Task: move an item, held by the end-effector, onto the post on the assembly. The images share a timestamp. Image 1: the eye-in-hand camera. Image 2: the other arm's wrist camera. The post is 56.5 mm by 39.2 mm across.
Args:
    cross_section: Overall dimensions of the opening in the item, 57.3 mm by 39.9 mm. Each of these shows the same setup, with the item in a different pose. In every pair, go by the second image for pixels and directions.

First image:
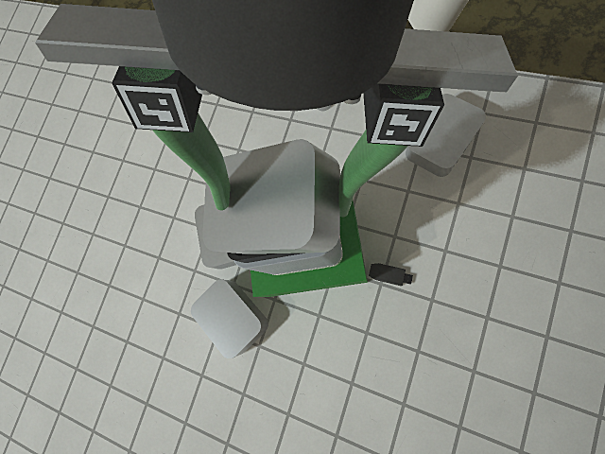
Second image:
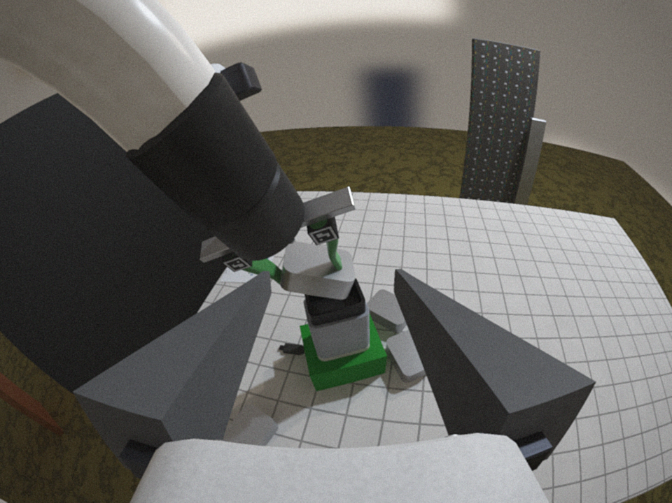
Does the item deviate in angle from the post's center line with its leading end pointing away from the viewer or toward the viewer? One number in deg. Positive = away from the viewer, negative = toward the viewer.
-1
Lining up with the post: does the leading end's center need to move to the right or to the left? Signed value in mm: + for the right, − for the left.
+15.1

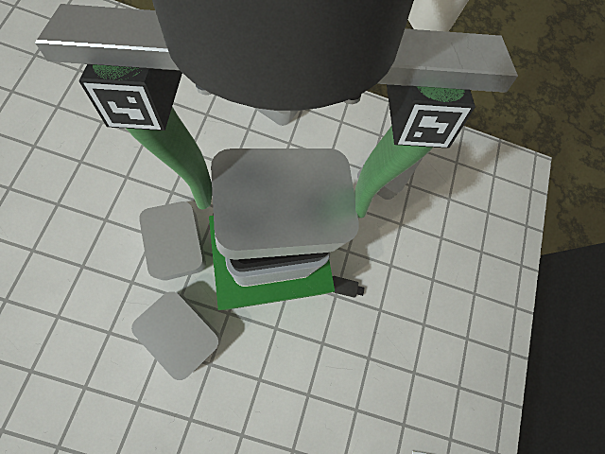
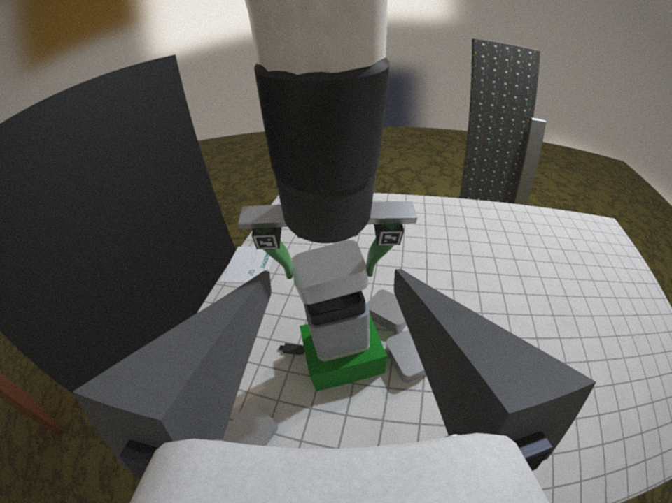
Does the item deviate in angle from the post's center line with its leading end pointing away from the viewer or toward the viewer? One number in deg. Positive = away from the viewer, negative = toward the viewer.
+1
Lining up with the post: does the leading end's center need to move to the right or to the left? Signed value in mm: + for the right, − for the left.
-0.7

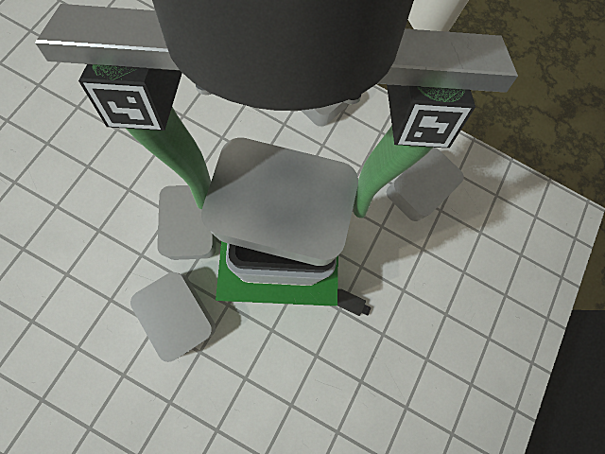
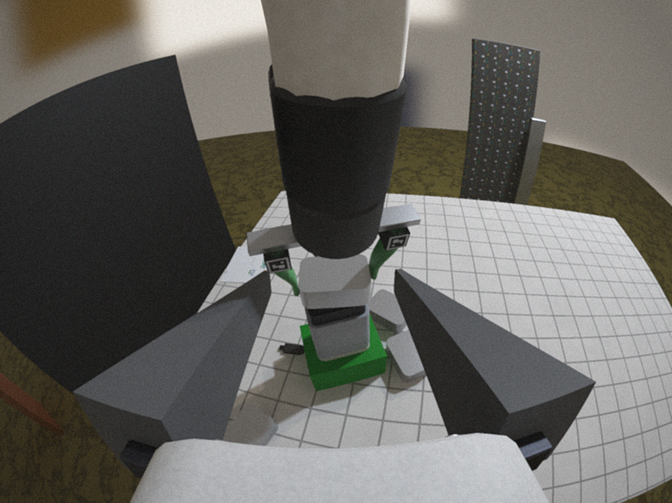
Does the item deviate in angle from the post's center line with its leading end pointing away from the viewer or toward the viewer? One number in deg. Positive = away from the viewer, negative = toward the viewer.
0
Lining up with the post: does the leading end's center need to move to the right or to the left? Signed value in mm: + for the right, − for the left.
-2.6

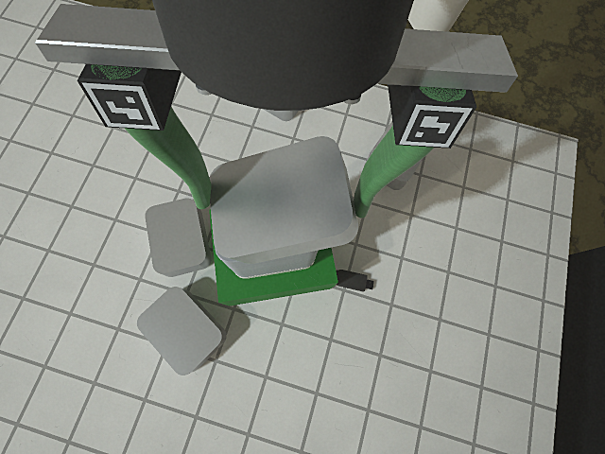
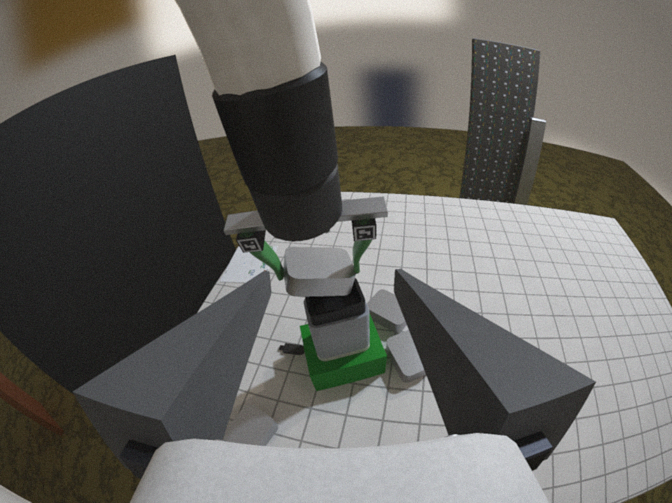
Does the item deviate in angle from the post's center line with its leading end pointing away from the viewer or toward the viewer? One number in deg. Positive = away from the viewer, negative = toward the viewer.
-1
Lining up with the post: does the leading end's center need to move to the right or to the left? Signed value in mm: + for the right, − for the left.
+13.9

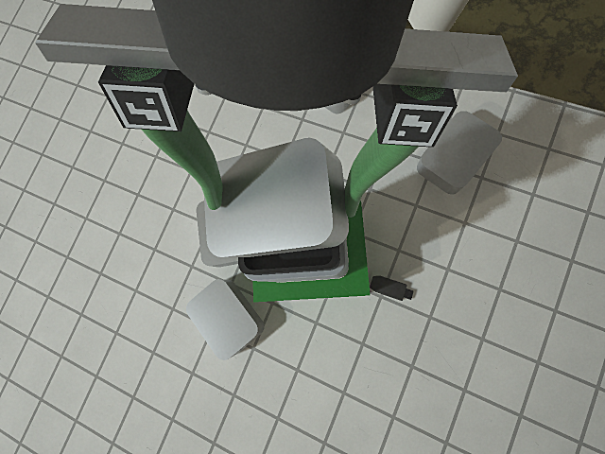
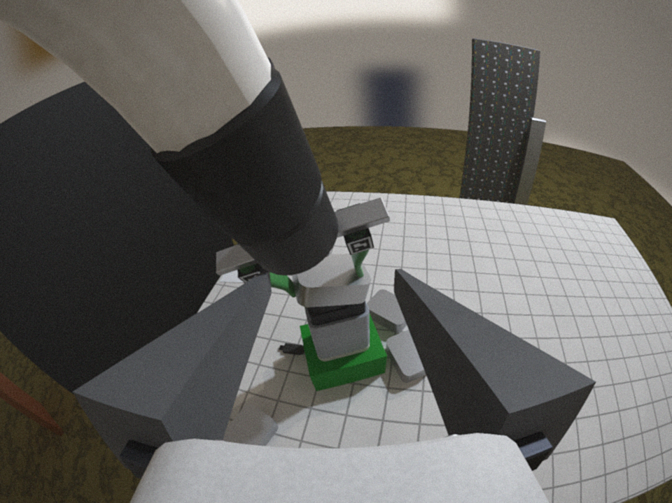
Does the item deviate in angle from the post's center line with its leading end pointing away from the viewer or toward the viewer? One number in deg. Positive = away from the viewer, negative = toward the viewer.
-5
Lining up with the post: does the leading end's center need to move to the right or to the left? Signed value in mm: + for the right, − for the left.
+3.8

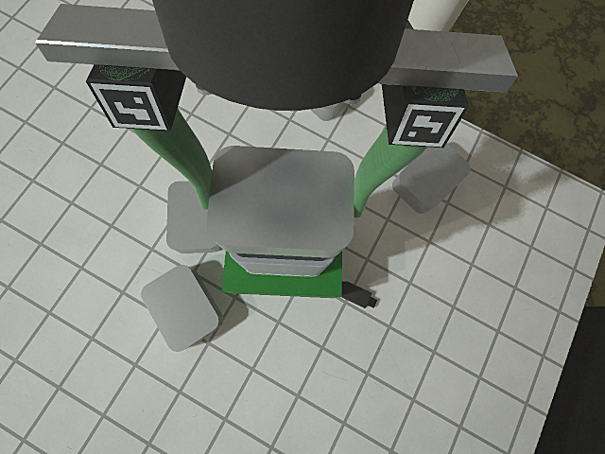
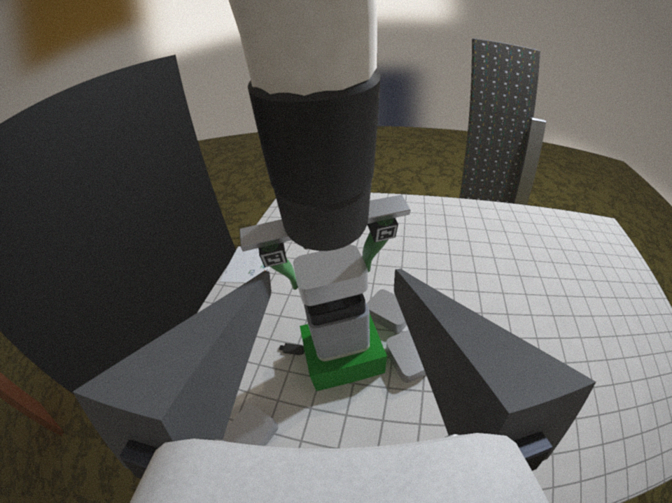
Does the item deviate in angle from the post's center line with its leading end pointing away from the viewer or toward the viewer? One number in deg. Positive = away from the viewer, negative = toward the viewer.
0
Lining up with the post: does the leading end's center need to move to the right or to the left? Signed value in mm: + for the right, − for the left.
0.0
